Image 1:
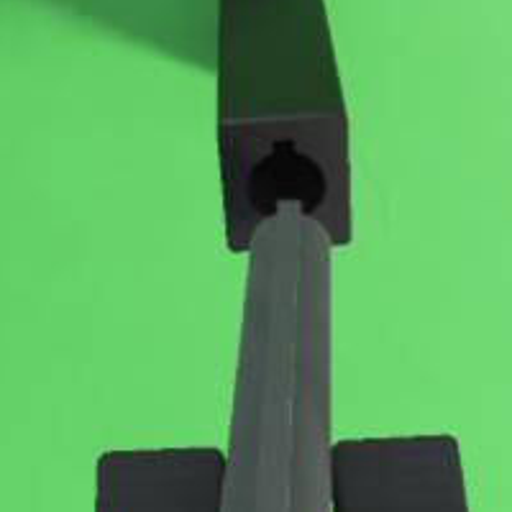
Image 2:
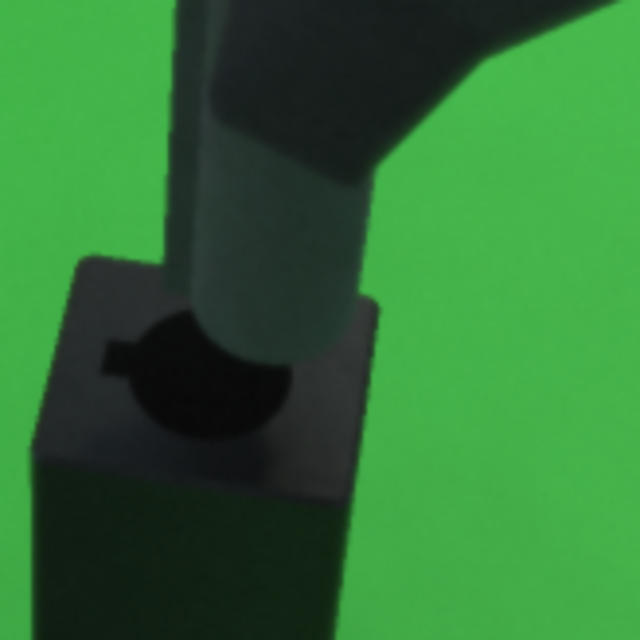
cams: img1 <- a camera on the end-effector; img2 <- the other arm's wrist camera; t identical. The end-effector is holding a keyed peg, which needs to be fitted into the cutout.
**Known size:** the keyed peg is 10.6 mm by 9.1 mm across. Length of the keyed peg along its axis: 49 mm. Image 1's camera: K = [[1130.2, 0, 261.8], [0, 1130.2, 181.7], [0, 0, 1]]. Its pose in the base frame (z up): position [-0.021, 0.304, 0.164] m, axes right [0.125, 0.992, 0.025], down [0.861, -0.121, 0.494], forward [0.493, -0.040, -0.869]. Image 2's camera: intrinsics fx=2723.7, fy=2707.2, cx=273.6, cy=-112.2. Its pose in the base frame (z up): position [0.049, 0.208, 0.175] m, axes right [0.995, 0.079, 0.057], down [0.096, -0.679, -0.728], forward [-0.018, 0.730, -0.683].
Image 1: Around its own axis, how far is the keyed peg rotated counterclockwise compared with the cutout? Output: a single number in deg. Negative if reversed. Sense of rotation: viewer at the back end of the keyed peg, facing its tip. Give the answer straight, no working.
-1
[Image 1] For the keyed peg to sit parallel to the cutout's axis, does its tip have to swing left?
yes
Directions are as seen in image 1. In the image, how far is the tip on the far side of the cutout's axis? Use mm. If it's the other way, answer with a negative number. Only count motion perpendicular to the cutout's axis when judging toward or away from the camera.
3
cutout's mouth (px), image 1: (286, 186)
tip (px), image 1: (290, 245)
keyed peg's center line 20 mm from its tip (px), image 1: (284, 361)
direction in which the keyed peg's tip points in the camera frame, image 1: [0.05, -0.51, 0.86]
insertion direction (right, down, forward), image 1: [-0.03, -0.49, 0.87]
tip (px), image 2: (273, 295)
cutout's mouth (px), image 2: (210, 372)
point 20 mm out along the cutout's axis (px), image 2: (226, 138)
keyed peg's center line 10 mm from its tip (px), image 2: (284, 187)
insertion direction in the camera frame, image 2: [-0.06, 0.73, 0.68]
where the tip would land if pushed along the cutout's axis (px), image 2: (265, 380)
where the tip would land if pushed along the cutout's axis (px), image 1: (287, 210)
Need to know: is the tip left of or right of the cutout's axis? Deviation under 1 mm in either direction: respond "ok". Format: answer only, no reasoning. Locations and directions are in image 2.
right
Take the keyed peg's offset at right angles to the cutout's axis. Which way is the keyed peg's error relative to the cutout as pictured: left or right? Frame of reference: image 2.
Right
